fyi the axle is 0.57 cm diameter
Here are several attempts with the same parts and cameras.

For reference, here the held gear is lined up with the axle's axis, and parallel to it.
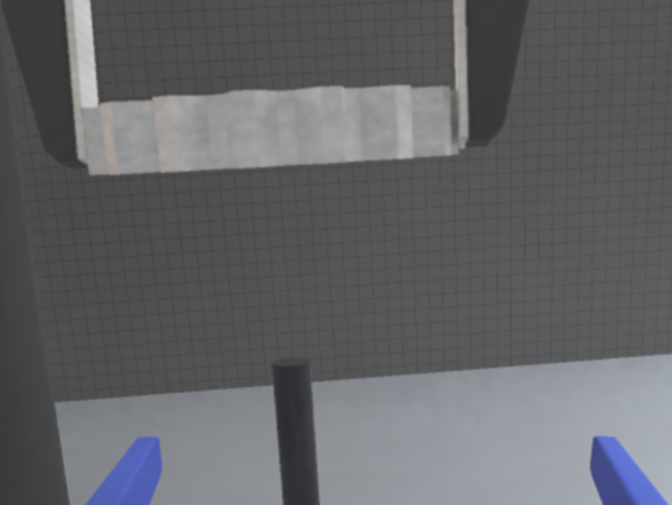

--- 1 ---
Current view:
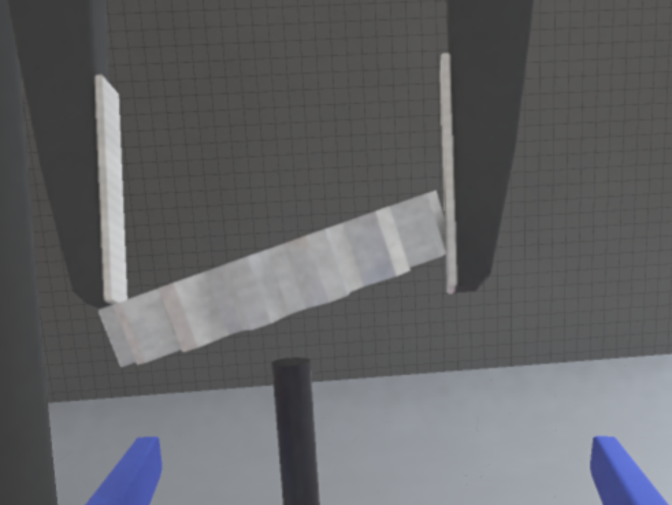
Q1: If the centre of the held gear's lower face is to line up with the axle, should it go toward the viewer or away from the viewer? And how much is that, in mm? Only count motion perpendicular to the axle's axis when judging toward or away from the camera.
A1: Away, 0.3 mm
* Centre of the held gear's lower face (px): (286, 305)
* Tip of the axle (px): (290, 361)
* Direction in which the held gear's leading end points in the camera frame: [0.33, 0.92, 0.23]
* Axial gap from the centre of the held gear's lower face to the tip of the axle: 8.4 mm

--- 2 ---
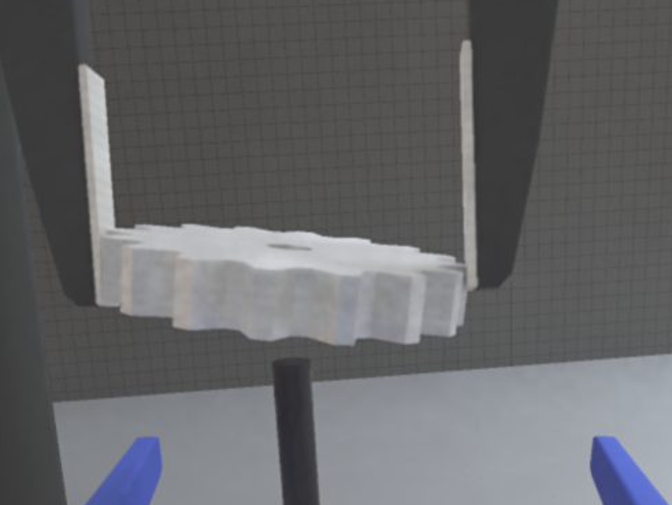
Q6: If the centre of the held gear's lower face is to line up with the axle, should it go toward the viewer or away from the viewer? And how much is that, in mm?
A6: Away, 3.6 mm
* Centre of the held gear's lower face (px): (284, 305)
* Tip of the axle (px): (290, 361)
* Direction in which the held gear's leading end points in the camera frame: [-0.10, 0.94, 0.32]
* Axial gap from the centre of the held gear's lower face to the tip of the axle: 8.7 mm

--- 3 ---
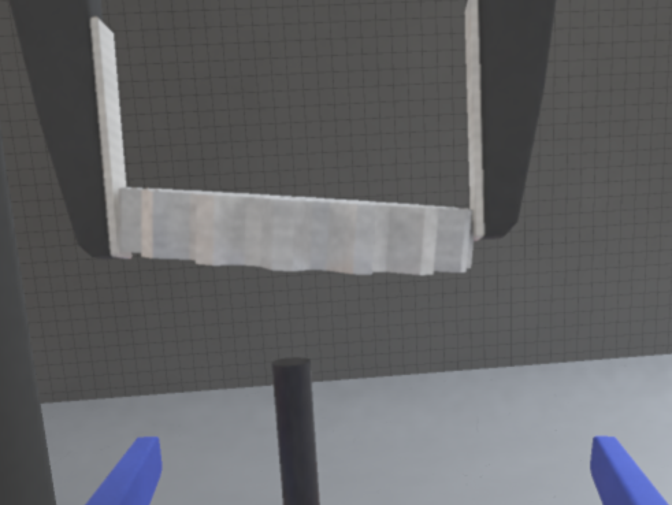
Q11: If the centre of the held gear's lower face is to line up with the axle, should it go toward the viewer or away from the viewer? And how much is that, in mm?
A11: Toward, 1.9 mm
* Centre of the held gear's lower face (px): (296, 256)
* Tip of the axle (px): (290, 361)
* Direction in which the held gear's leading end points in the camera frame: [-0.06, 0.96, 0.27]
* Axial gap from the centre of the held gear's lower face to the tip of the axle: 14.8 mm

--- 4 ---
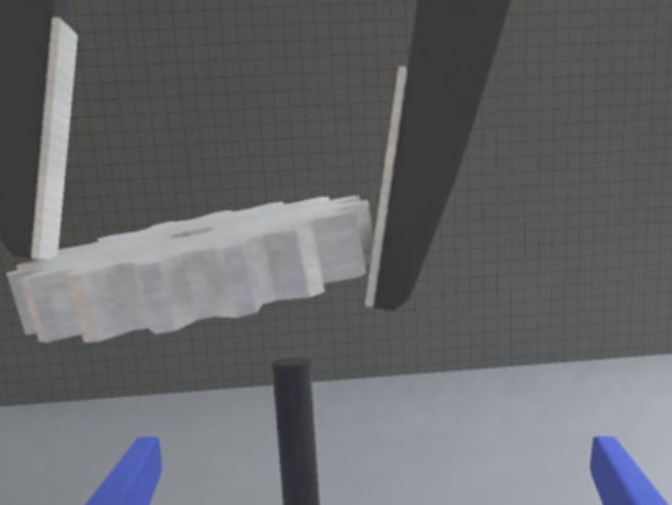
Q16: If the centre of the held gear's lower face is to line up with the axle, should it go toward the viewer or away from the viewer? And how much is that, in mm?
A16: Away, 0.1 mm
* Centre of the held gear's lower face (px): (204, 290)
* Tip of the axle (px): (290, 361)
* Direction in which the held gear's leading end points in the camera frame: [0.18, 0.92, 0.35]
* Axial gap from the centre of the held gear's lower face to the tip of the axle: 11.2 mm

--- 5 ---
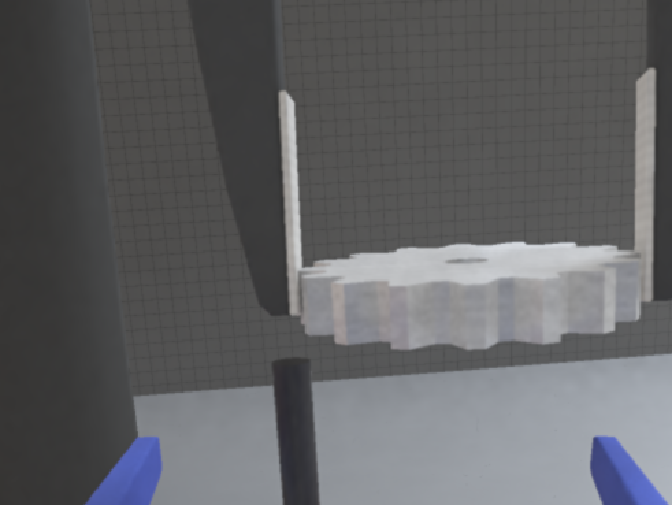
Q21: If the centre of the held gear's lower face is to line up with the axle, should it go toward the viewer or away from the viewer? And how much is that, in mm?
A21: Toward, 6.0 mm
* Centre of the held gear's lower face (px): (467, 315)
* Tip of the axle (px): (290, 361)
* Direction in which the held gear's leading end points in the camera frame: [0.06, 0.95, 0.31]
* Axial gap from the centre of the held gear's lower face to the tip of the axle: 4.5 mm

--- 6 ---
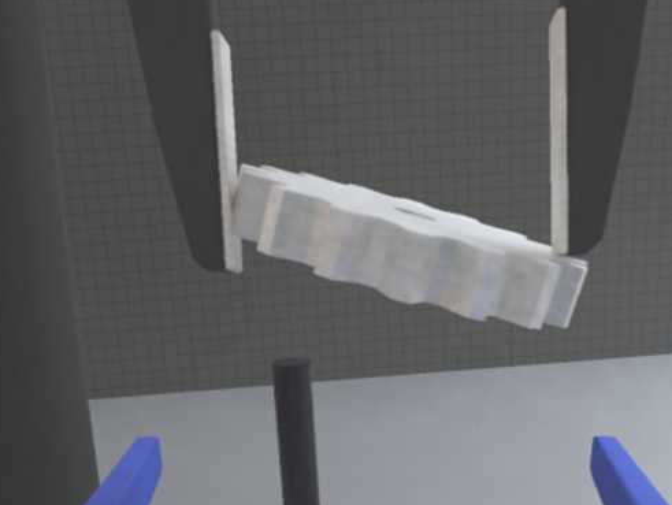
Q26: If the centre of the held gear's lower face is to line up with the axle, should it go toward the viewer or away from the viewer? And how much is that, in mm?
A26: Away, 0.3 mm
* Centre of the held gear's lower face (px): (399, 270)
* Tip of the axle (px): (290, 361)
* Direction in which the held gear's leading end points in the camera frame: [-0.26, 0.91, 0.33]
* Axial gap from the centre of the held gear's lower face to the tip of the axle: 12.4 mm

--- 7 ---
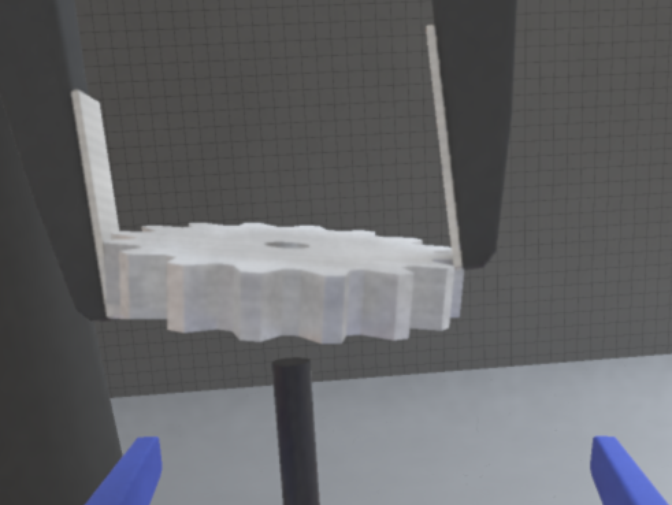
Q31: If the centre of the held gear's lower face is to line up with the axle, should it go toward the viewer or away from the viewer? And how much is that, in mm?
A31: Away, 0.3 mm
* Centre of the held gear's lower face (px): (285, 302)
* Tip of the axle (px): (290, 361)
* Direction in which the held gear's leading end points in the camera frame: [-0.06, 0.94, 0.35]
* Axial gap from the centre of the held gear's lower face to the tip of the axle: 8.7 mm
